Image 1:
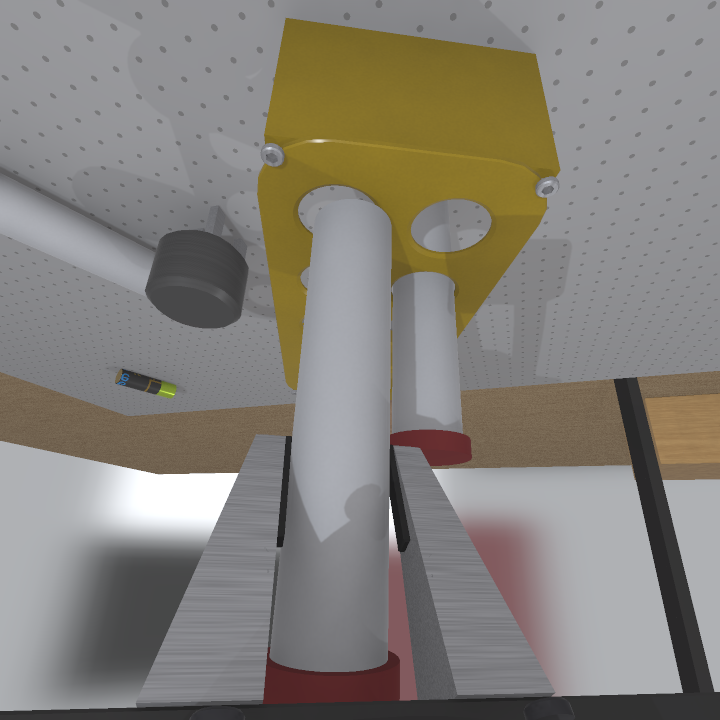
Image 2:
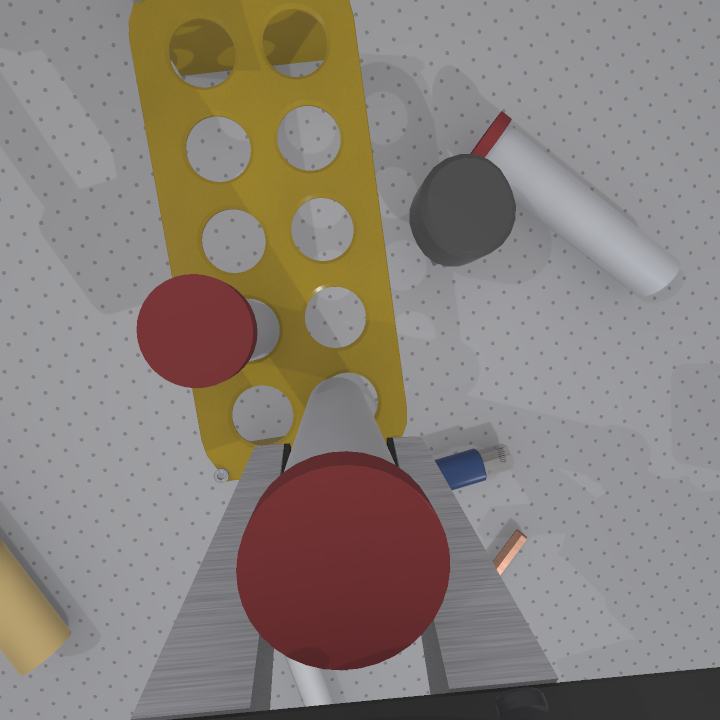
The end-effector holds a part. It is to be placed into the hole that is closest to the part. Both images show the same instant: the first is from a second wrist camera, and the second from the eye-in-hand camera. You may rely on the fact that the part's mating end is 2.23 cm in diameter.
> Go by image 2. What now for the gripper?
Shift the part 4 mm right and 1 mm up in the image. Then push it straight in.
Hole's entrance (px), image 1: (338, 219)
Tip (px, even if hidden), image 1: (353, 225)
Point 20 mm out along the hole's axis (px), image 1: (334, 276)
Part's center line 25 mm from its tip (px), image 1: (348, 298)
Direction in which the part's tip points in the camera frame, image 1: [0.04, -0.91, 0.40]
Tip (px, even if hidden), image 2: (337, 405)
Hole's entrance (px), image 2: (348, 402)
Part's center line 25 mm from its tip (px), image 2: (337, 419)
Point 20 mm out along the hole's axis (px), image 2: (350, 413)
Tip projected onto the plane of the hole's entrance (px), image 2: (337, 404)
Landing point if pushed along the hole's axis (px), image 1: (353, 220)
